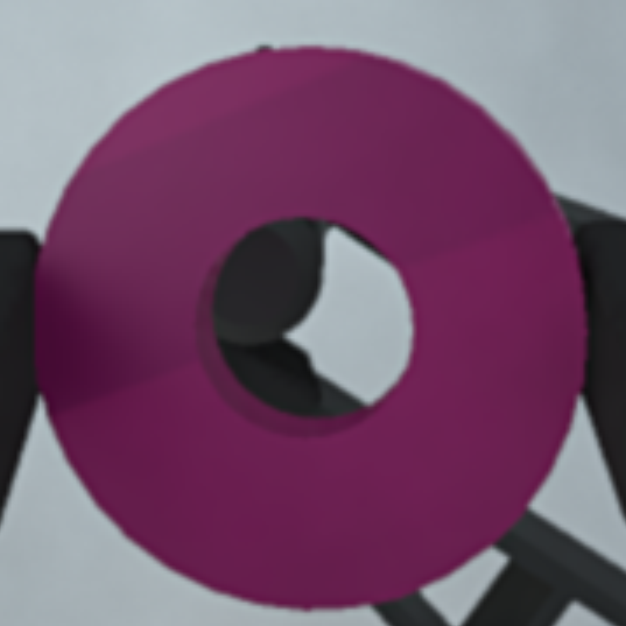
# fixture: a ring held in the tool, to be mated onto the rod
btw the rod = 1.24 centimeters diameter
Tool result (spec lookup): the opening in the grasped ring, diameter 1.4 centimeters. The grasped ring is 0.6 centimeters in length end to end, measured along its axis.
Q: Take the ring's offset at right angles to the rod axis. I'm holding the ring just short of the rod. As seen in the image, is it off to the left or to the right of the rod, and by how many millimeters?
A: To the right, 5.9 mm
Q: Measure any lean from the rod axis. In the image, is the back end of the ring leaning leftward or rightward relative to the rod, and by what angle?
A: Leftward, 7°
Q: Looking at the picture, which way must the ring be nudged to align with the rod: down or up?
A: Down
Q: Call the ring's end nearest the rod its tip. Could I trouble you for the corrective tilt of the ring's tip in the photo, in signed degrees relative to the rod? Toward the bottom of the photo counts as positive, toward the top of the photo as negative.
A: -4°
